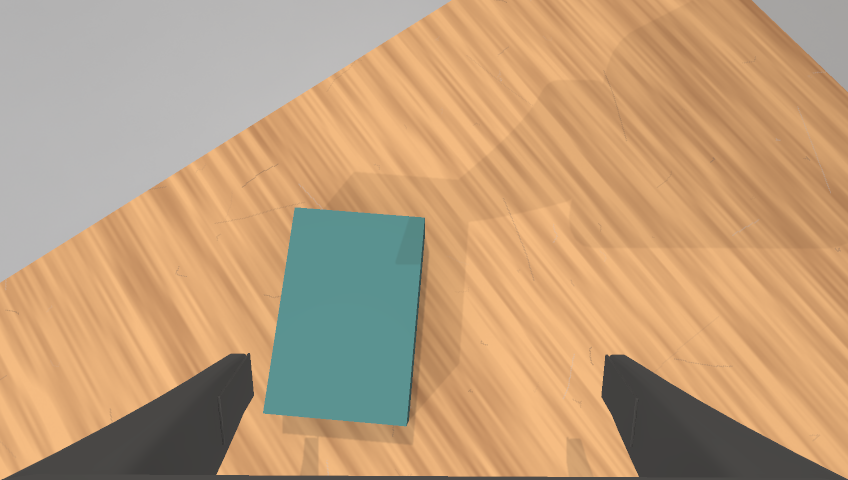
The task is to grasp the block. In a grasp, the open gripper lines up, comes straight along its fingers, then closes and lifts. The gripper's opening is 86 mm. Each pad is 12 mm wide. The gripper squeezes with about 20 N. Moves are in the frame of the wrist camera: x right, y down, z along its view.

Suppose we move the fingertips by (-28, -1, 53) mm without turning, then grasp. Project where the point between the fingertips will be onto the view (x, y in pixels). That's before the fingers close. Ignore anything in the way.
(346, 332)

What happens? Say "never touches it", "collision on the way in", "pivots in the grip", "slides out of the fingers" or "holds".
holds
